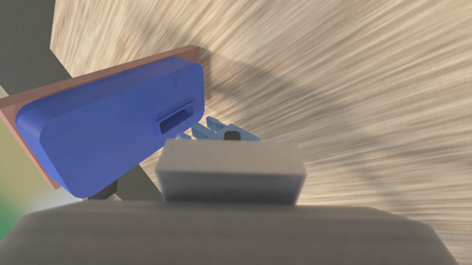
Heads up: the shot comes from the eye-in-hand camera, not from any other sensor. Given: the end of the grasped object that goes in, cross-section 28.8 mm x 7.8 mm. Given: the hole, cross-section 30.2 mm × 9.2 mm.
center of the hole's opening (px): (178, 118)
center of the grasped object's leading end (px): (194, 128)
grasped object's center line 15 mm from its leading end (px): (210, 138)
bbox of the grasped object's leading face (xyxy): [176, 115, 210, 143]
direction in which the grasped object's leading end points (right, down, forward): [-0.74, -0.40, 0.54]
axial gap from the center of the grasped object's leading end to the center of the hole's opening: 13 mm
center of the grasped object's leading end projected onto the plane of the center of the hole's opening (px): (179, 122)
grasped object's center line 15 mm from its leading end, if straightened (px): (213, 137)
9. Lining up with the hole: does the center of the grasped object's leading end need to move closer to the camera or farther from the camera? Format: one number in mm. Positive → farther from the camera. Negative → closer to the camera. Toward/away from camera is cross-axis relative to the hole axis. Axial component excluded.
-3
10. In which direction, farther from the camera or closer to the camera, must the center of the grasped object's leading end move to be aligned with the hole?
closer
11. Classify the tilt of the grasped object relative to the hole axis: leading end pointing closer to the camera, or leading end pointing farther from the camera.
farther
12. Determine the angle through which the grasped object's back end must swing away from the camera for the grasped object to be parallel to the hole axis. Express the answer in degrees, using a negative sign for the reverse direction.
10
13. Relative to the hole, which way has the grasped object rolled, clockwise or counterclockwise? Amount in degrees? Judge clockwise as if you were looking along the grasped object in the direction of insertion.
counterclockwise, 3°
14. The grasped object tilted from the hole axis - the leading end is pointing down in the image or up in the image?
up
